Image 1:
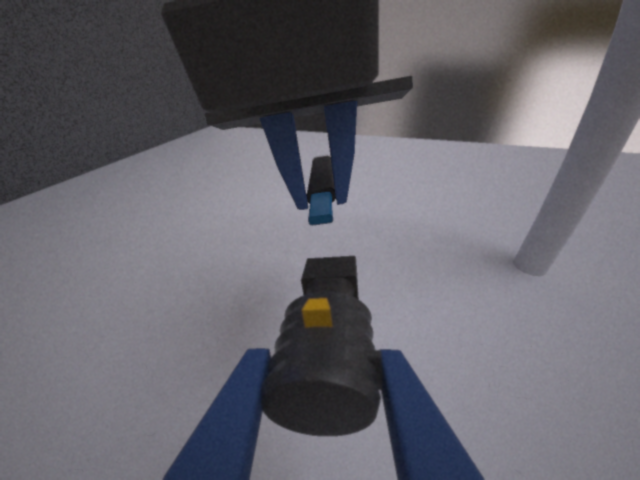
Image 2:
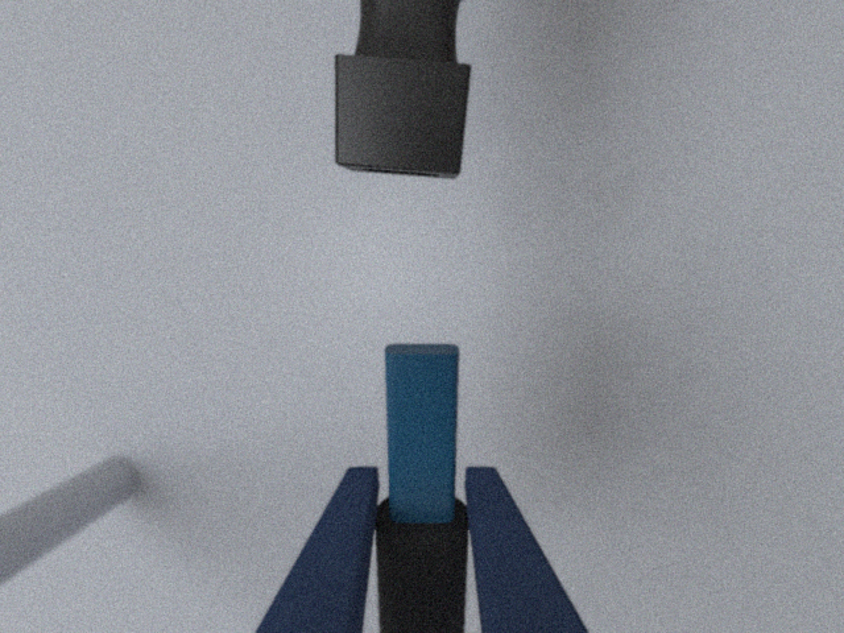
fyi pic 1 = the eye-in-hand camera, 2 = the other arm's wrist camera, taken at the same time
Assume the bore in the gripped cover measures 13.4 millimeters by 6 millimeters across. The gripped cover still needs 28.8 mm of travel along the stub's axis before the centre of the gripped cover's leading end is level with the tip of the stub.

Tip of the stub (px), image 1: (320, 219)
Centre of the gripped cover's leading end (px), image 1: (332, 269)
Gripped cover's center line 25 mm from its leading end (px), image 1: (328, 311)
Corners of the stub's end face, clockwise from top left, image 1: (307, 217), (332, 213), (333, 222), (309, 226)
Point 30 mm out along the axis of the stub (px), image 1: (319, 252)
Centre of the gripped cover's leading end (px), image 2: (400, 172)
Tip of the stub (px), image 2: (422, 348)
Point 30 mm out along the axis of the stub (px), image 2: (422, 153)
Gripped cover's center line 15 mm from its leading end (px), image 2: (406, 71)
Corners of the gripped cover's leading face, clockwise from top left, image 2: (333, 164), (461, 174), (456, 179), (351, 171)
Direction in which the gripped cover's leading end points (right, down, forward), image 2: [-0.07, 0.95, 0.31]
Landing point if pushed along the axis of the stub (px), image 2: (403, 331)
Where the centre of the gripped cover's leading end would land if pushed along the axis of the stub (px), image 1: (330, 236)

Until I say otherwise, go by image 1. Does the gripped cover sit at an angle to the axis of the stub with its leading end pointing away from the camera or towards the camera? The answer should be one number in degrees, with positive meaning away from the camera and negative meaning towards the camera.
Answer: 3

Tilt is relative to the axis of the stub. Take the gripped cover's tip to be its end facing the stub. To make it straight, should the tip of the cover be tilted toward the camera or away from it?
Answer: The tip should be tilted 3° toward the camera.

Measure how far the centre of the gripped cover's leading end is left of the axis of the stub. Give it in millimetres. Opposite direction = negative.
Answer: -4.9

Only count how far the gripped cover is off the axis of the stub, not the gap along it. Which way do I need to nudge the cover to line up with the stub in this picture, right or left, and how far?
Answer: Left, 4.9 mm

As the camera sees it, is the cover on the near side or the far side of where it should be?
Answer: the far side

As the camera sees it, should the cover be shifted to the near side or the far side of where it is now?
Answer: the near side

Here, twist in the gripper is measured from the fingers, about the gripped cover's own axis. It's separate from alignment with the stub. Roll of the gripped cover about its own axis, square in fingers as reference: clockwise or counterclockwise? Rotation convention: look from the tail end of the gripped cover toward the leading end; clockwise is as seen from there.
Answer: Counterclockwise

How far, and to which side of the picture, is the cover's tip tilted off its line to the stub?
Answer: 5° to the right

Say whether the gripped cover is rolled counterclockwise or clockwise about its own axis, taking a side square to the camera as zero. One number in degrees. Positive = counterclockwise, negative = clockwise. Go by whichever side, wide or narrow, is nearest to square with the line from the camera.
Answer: 11
